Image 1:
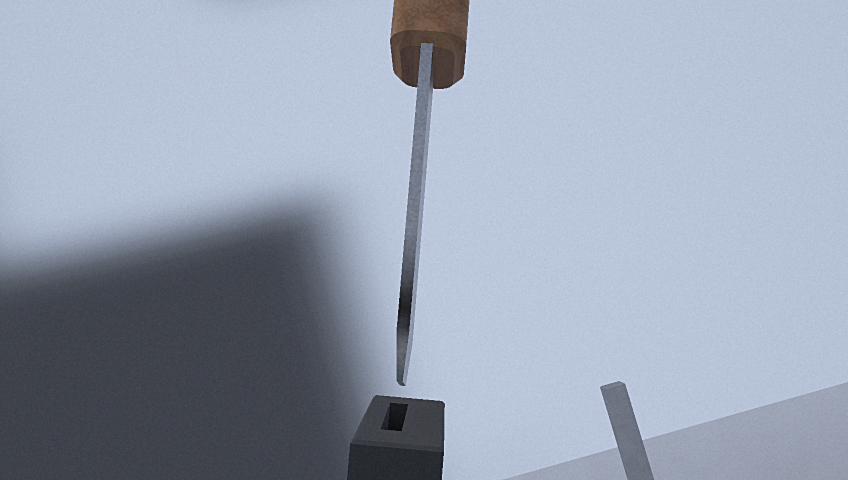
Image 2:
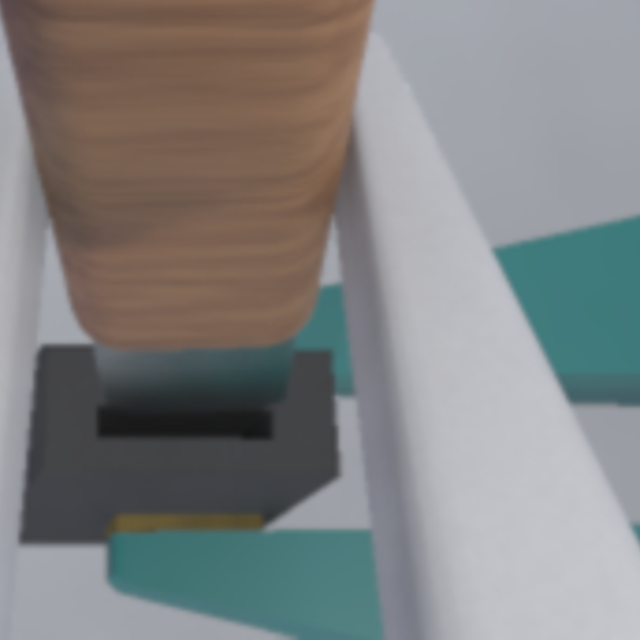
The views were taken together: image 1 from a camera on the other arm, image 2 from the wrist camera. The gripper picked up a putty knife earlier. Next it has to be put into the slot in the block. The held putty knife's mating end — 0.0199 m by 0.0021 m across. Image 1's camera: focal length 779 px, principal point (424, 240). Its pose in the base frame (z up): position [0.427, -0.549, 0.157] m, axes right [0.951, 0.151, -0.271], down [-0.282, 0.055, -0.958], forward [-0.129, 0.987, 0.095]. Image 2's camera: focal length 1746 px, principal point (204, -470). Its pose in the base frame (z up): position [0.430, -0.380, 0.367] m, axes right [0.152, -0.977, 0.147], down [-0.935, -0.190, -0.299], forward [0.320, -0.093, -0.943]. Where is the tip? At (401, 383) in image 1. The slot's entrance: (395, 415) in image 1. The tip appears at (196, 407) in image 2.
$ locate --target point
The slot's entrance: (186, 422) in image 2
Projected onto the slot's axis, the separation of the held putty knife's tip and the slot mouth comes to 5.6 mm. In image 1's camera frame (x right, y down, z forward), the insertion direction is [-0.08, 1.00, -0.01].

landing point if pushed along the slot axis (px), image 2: (185, 417)
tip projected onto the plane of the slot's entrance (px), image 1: (398, 416)
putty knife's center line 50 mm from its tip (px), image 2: (193, 294)
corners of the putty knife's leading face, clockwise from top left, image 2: (133, 404), (258, 400), (258, 409), (133, 414)
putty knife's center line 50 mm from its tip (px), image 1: (423, 112)

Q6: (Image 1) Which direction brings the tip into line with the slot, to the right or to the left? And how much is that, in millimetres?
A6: left, 1 mm

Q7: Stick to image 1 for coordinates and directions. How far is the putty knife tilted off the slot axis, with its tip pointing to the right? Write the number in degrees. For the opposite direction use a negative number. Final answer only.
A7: 0

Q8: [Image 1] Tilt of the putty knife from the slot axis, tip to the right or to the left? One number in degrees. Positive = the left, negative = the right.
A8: 0

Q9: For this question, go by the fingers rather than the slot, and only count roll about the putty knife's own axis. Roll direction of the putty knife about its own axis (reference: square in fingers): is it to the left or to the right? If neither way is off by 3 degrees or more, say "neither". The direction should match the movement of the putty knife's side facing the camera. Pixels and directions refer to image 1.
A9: neither

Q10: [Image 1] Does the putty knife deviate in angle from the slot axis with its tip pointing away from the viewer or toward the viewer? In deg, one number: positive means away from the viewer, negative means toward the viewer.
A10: -13

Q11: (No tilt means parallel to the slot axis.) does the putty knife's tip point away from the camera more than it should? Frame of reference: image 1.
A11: no
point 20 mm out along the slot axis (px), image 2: (226, 383)

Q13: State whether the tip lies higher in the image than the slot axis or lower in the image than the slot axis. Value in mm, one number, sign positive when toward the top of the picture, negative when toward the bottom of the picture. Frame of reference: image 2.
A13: 1

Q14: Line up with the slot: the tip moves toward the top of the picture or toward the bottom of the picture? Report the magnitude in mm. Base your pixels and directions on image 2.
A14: down, 1 mm
